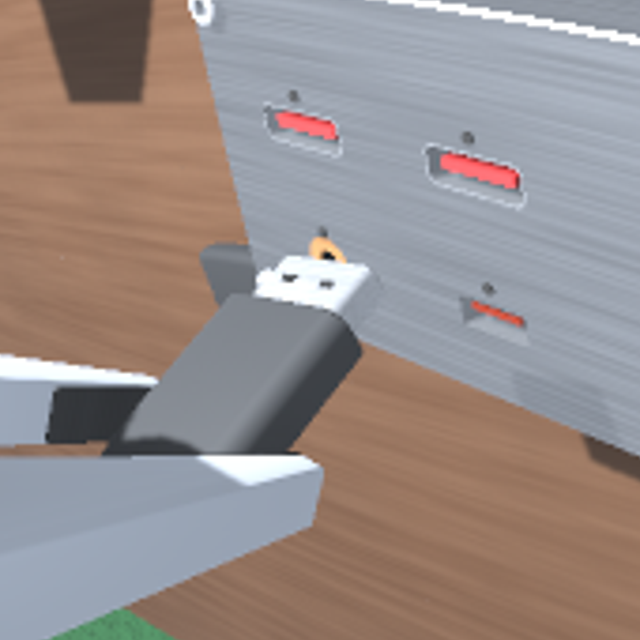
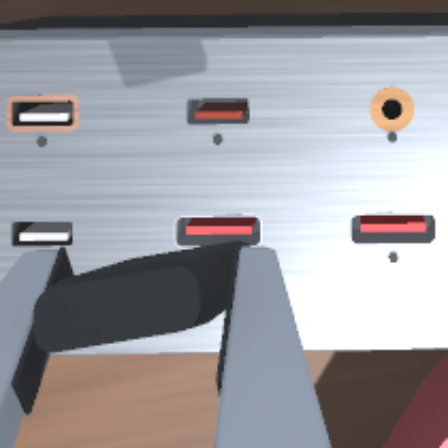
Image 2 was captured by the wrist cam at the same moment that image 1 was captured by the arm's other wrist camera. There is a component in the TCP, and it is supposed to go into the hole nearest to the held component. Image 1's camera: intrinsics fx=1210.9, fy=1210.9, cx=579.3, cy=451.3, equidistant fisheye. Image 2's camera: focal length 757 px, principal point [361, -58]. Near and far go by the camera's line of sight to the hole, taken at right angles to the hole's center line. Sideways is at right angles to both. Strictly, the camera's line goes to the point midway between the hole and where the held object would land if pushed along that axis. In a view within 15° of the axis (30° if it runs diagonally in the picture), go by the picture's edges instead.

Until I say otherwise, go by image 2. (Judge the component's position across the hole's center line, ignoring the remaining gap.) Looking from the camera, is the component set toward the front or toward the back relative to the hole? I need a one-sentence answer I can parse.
It is set toward the front.

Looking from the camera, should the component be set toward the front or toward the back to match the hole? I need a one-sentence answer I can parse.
It should be set toward the back.

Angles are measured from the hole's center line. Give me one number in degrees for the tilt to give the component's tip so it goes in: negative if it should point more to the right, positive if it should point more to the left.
+10°

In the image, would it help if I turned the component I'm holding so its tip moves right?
No

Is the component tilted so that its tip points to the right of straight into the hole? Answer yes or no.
yes

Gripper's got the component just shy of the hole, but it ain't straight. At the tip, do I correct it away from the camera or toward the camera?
Toward

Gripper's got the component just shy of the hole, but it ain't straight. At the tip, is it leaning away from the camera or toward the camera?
Away

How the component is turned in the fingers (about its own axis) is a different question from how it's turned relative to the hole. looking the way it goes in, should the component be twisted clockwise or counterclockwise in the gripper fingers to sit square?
clockwise

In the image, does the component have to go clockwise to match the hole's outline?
Yes.
